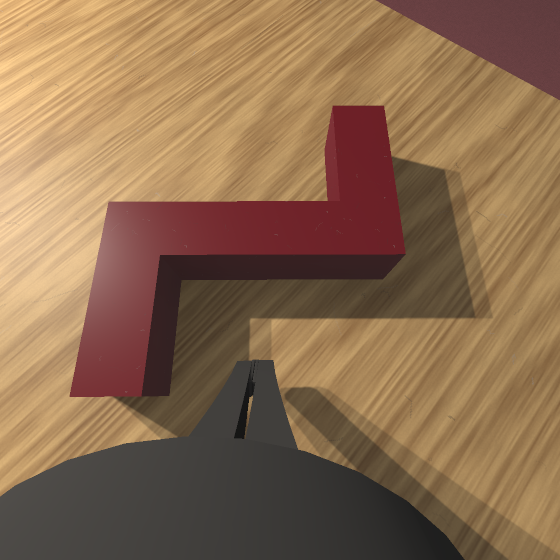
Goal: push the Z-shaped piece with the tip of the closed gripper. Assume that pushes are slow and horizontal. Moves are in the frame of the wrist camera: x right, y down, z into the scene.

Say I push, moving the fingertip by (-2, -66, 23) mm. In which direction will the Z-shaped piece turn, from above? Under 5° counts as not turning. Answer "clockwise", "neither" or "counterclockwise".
neither

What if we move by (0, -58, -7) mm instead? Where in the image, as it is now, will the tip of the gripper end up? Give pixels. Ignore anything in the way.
(254, 231)

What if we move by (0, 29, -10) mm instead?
(254, 443)

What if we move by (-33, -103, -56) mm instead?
(115, 36)

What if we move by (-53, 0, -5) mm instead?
(129, 369)
